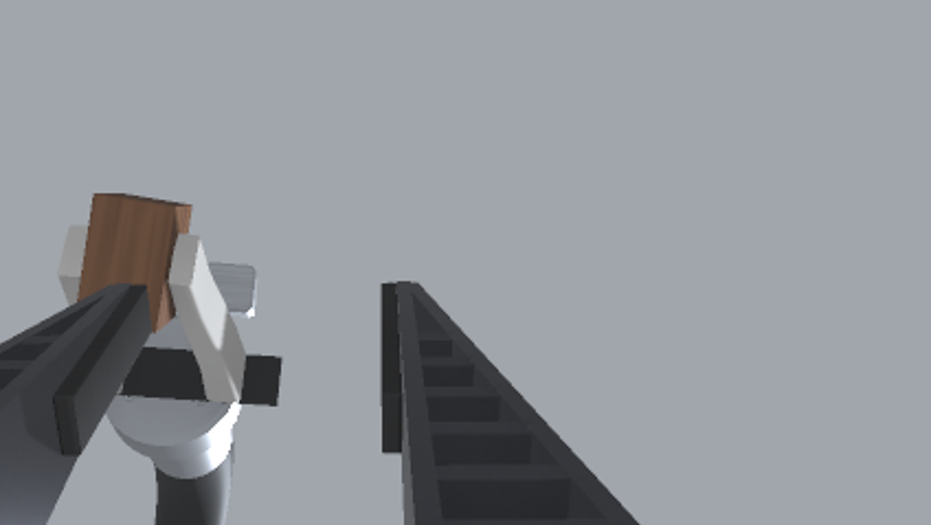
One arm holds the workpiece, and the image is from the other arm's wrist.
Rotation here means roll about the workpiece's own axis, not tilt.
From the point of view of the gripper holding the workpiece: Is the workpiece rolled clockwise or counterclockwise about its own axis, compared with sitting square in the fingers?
counterclockwise
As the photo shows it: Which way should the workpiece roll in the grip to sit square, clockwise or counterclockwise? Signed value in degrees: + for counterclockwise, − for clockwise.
4.6
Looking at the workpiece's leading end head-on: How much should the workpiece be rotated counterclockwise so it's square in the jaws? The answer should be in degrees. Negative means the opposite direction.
4.6
